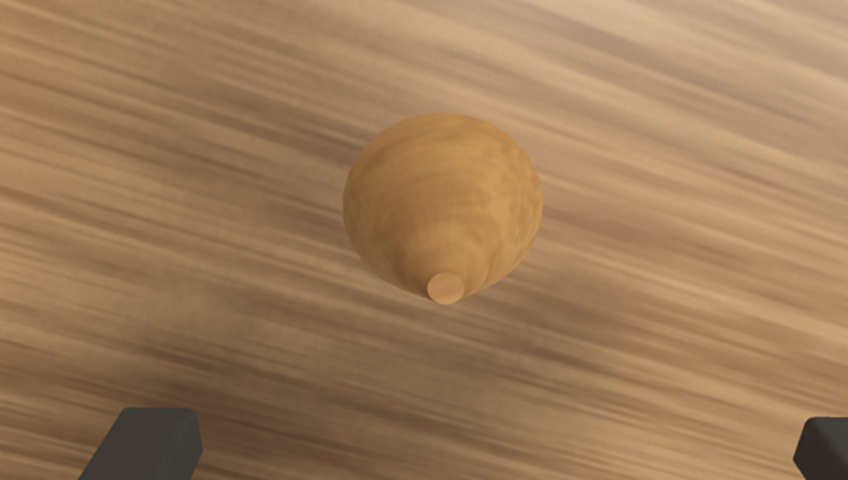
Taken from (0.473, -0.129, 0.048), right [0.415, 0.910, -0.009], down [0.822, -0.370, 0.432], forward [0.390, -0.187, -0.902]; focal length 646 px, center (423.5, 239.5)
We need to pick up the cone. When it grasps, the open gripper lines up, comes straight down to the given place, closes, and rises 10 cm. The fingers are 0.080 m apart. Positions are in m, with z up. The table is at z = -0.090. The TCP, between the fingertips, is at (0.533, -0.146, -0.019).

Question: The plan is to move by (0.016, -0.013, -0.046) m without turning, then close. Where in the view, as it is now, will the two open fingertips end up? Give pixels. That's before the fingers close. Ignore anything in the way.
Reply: (259, 352) and (635, 357)

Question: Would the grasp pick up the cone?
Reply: No

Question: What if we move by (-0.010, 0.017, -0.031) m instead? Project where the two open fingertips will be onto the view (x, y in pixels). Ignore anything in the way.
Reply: (317, 226) and (796, 232)

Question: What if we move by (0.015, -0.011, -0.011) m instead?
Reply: (218, 472) and (714, 479)

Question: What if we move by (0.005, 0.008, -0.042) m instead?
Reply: (317, 284) and (730, 289)
